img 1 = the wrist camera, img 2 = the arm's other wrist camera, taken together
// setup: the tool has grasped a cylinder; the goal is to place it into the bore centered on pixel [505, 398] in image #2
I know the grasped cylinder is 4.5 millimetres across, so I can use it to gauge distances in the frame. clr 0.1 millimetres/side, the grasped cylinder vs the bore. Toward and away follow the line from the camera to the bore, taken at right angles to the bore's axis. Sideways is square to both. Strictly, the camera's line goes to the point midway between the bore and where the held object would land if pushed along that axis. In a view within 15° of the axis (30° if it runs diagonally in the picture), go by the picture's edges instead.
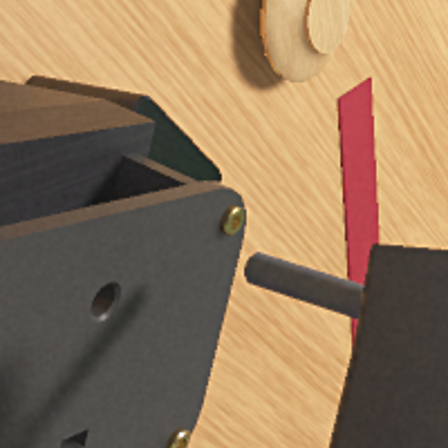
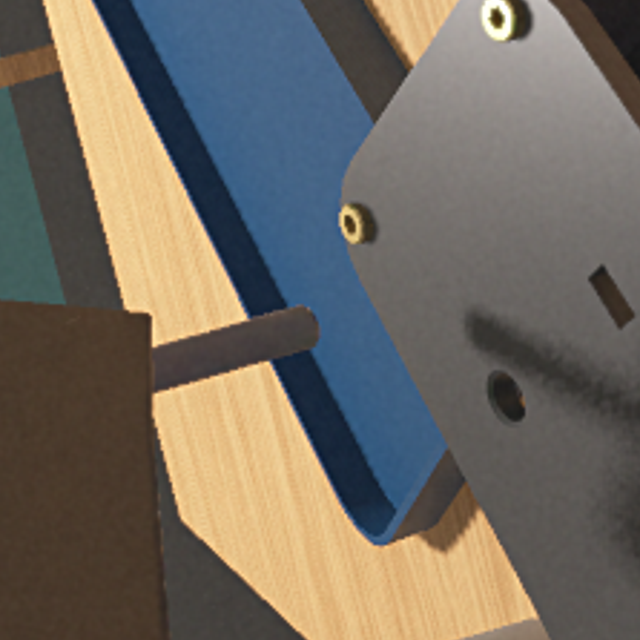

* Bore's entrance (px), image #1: (105, 301)
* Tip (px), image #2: (312, 324)
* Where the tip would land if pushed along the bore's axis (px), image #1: (185, 235)
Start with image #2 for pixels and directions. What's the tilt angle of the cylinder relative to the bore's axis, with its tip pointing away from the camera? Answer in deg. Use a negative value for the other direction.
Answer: -7
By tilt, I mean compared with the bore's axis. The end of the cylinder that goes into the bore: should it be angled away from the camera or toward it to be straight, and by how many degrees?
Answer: Away from the camera, 7°
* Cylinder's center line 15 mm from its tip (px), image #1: (344, 296)
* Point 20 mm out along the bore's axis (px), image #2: (330, 450)
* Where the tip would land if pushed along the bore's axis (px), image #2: (407, 300)
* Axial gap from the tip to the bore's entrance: 12 mm
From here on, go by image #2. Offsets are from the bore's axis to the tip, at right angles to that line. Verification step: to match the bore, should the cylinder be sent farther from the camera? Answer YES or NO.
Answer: NO
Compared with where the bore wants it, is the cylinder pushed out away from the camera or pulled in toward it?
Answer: Pushed out
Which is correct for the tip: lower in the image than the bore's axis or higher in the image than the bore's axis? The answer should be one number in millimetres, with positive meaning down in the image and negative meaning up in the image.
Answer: -12
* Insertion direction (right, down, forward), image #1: [-0.84, -0.29, 0.46]
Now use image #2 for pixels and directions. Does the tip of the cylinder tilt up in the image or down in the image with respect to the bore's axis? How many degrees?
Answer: Up, 1 degree
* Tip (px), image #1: (250, 266)
